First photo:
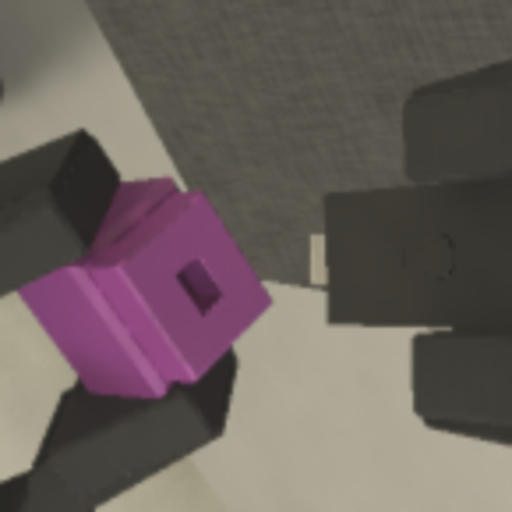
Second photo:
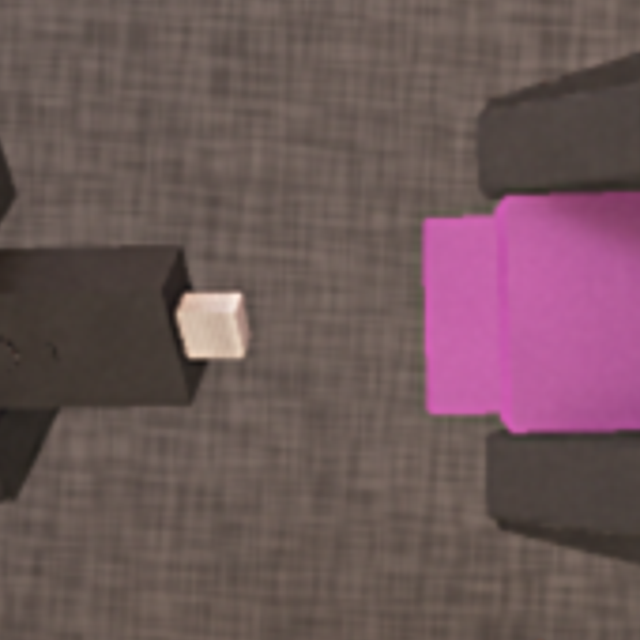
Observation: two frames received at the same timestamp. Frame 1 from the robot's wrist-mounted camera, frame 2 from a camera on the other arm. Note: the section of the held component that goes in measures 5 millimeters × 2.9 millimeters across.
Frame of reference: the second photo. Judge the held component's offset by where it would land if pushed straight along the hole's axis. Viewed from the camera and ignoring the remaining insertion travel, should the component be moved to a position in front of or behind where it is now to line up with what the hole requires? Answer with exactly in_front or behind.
in_front

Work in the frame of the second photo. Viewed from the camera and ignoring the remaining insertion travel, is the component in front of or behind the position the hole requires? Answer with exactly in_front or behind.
behind
